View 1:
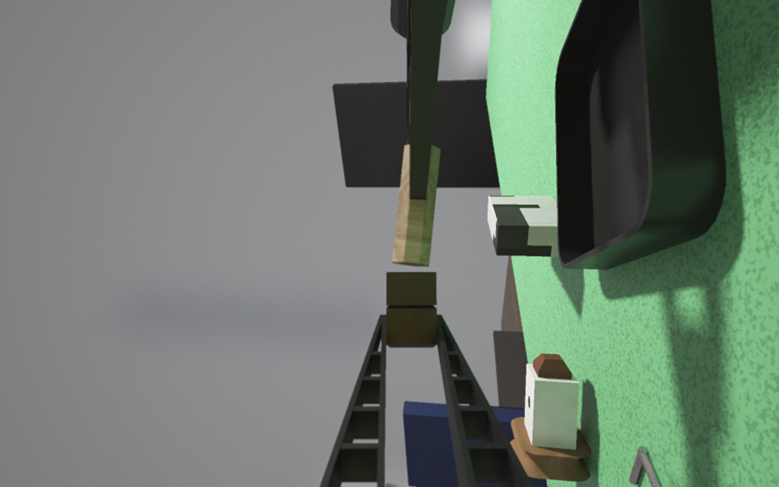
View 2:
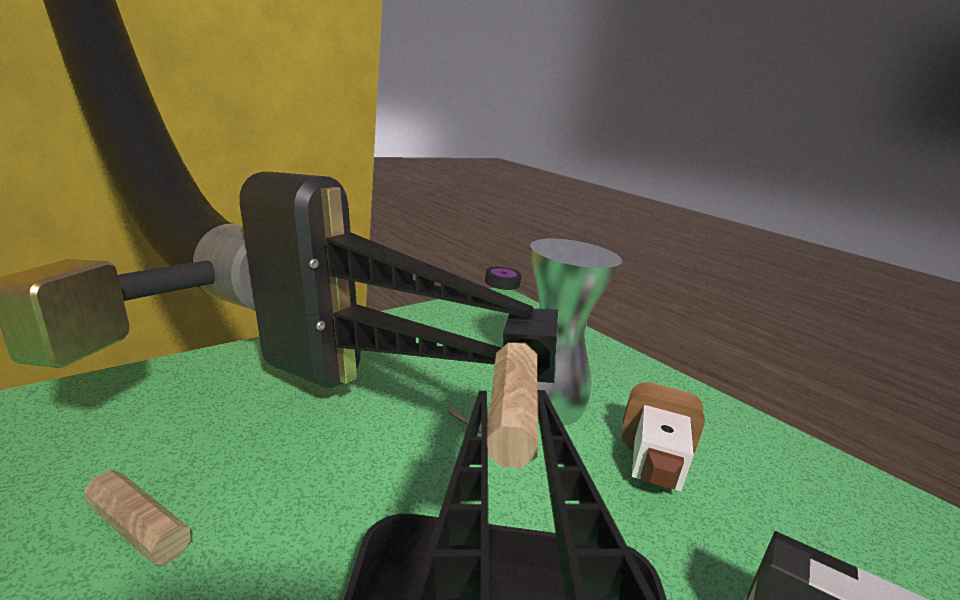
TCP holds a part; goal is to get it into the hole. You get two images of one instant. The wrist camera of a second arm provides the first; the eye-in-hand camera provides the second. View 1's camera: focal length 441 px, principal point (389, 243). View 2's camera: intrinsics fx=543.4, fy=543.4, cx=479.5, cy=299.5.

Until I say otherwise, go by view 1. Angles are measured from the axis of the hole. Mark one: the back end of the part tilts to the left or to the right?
right
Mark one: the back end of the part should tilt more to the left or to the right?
left
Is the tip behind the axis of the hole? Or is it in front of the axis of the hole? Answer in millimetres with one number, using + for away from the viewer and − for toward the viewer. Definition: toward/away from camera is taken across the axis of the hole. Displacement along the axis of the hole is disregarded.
-4.5
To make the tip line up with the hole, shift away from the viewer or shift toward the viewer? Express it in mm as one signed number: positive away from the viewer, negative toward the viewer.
4.5
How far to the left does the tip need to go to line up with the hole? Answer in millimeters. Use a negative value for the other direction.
0.1
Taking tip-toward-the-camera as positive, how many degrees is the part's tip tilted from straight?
4 degrees
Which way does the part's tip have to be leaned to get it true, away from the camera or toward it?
Away
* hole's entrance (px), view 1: (410, 271)
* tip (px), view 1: (410, 264)
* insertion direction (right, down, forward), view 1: [0.00, 1.00, -0.06]
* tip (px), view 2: (516, 360)
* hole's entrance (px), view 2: (528, 358)
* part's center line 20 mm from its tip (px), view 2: (514, 390)
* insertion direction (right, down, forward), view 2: [0.16, -0.32, 0.93]
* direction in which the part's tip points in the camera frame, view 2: [0.09, -0.42, 0.90]
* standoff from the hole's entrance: 3.1 mm
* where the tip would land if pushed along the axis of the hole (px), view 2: (517, 357)
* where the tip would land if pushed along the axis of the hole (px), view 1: (410, 271)
